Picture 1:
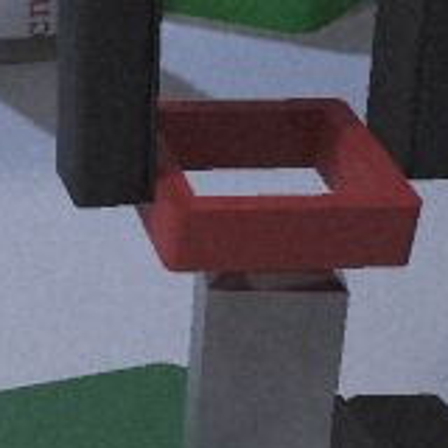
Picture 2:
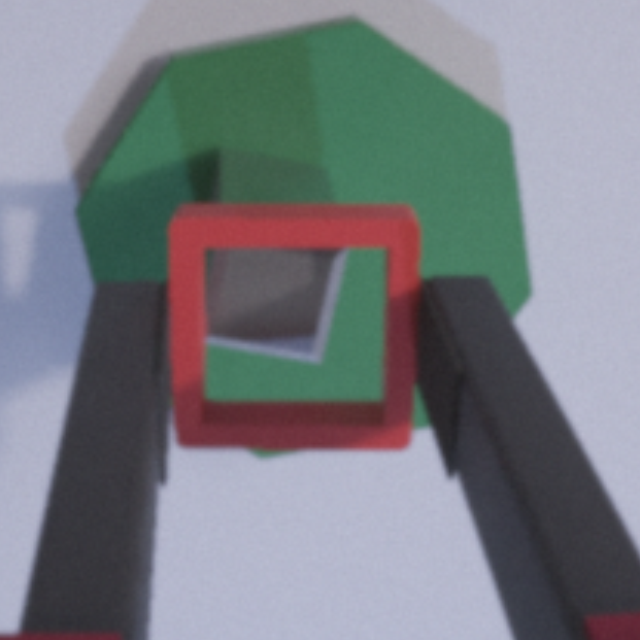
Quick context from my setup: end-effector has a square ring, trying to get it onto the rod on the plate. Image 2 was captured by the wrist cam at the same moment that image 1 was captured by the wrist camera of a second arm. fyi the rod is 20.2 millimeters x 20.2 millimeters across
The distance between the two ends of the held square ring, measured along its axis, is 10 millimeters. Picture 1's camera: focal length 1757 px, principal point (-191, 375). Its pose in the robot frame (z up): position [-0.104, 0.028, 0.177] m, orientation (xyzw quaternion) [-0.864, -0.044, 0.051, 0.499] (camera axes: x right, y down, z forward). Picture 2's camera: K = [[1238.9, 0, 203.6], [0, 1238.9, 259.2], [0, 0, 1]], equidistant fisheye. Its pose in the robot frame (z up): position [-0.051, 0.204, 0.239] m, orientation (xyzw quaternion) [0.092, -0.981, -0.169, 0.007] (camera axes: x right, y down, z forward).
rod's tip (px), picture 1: (272, 248)
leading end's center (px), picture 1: (253, 211)
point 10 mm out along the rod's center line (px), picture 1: (278, 187)
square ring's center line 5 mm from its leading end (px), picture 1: (258, 180)
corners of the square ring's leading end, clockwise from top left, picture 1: (110, 160), (331, 155), (412, 267), (165, 274)
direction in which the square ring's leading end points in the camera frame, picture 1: [-0.01, 0.83, 0.55]
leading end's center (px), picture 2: (294, 317)
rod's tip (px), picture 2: (272, 298)
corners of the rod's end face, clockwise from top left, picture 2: (230, 240), (334, 259), (312, 354), (211, 337)
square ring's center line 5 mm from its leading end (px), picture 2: (294, 327)
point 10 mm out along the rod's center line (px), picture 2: (274, 323)
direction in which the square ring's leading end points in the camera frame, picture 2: [0.07, -0.27, 0.96]
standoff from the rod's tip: 6.1 mm
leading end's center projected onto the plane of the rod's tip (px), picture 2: (292, 302)
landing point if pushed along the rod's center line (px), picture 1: (250, 248)

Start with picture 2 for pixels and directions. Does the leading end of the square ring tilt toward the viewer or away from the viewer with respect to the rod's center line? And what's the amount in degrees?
away, 4°

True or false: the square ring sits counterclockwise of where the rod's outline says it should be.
True.

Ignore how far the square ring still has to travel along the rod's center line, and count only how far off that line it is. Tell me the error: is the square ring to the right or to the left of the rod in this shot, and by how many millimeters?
To the right, 3.0 millimeters

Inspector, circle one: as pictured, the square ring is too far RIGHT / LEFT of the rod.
Right
